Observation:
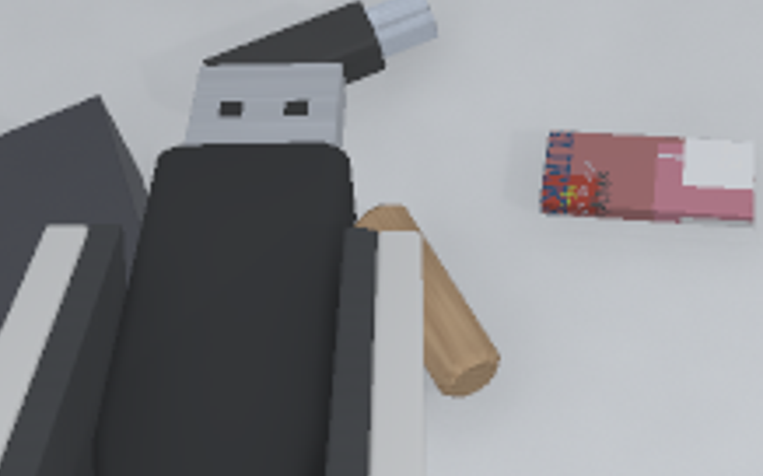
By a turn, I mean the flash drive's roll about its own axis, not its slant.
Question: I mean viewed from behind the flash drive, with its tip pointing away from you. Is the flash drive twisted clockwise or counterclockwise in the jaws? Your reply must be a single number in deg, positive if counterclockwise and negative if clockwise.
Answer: 4.1
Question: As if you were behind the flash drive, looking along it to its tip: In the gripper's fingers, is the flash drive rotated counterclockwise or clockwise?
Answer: counterclockwise
